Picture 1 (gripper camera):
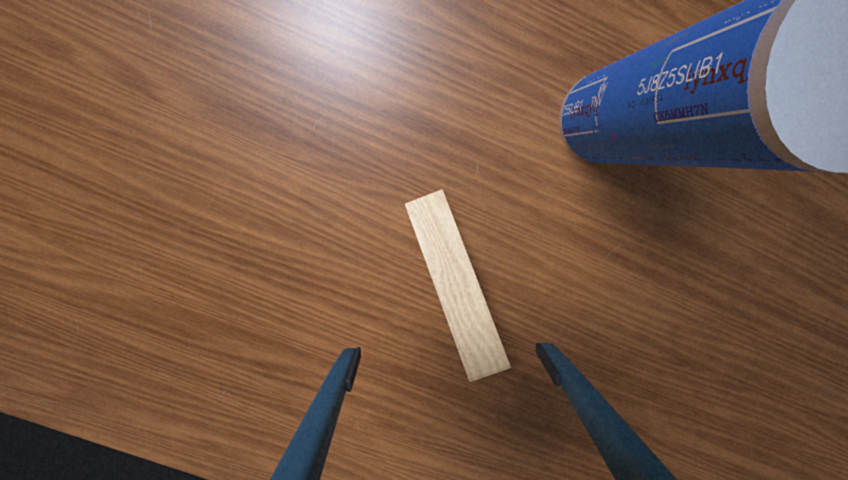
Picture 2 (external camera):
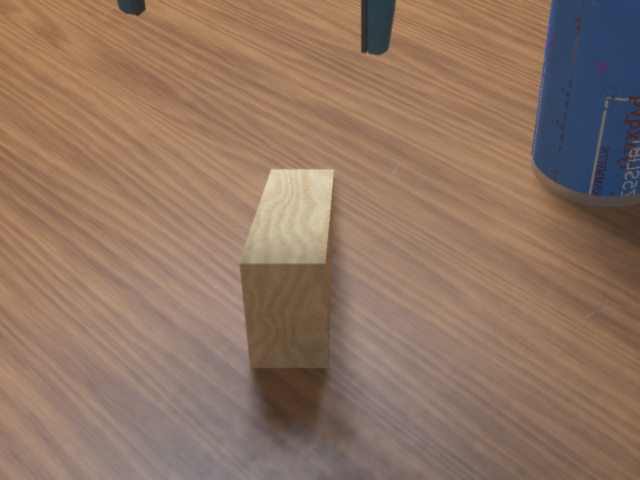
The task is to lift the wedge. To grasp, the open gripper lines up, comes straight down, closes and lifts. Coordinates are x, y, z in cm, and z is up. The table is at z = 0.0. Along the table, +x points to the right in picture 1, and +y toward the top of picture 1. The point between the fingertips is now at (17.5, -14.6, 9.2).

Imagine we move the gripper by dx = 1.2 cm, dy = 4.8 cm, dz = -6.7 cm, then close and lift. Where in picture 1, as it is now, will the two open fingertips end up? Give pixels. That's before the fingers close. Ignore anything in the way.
(398, 212) and (526, 209)

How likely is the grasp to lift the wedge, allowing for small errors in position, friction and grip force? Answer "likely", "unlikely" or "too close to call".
unlikely
